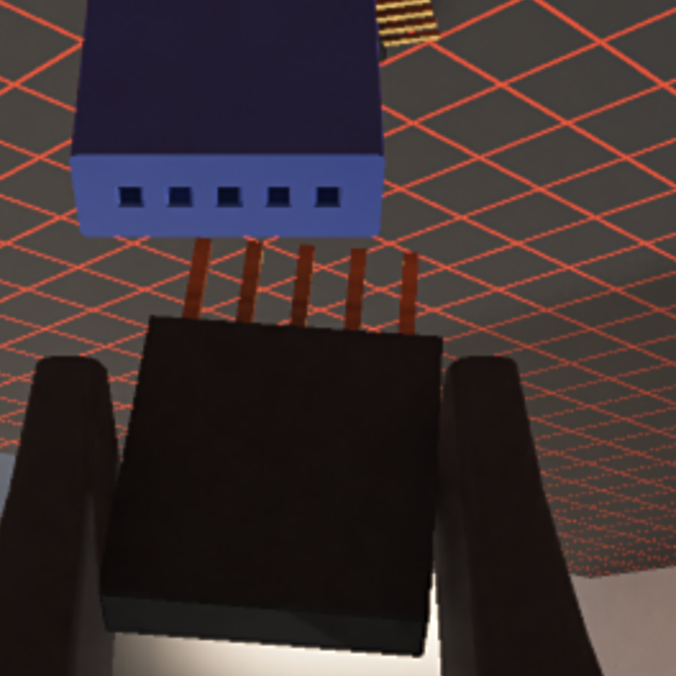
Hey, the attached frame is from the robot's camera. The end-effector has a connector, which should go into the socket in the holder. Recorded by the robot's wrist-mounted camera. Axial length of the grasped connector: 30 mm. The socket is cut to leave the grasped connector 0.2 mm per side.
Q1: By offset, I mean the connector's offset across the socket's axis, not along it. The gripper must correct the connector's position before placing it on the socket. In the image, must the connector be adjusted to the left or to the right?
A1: To the left

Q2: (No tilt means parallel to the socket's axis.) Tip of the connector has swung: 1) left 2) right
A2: 2

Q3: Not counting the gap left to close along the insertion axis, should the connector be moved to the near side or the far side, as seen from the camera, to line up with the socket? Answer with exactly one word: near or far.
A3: far
